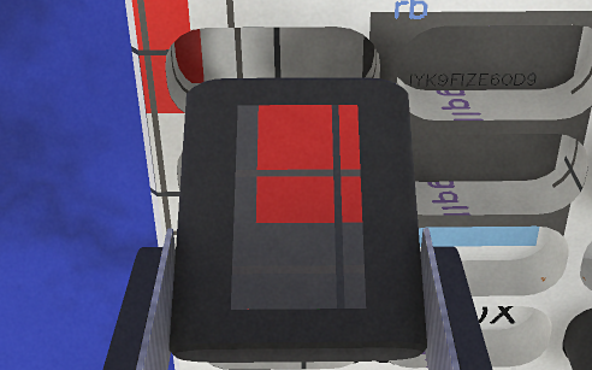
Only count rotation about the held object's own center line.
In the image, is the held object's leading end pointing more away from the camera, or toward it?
Away
